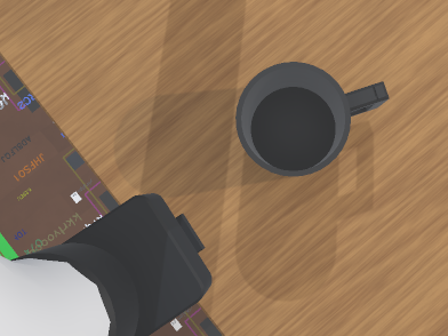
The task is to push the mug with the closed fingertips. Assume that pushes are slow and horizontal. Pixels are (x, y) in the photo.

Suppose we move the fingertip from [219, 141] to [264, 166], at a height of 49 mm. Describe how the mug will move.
It slides, and turns counterclockwise by about 30° (seen from above).
